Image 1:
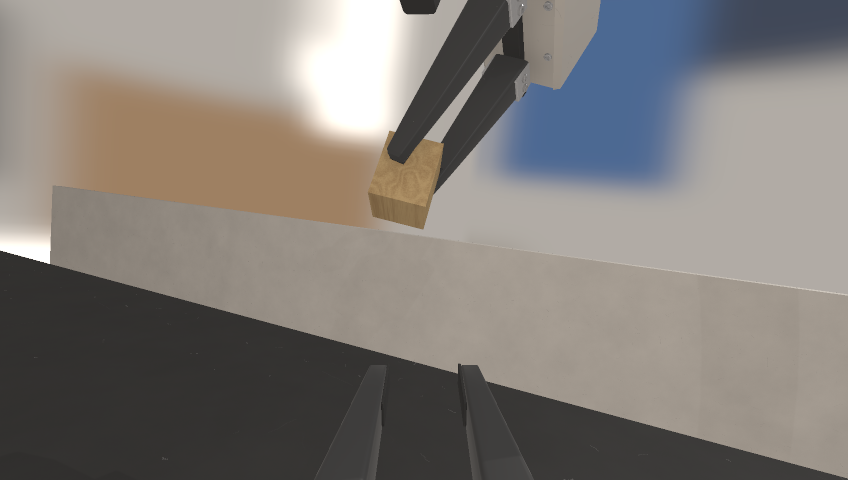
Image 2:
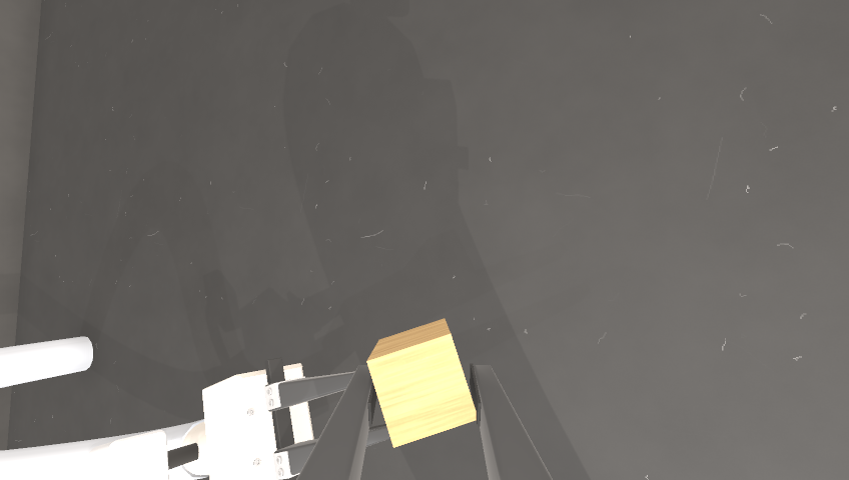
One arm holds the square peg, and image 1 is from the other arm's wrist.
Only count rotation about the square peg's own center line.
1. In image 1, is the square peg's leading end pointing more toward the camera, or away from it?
toward
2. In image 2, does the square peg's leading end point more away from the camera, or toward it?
away
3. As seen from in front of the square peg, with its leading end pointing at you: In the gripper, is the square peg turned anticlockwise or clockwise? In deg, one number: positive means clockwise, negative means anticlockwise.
18
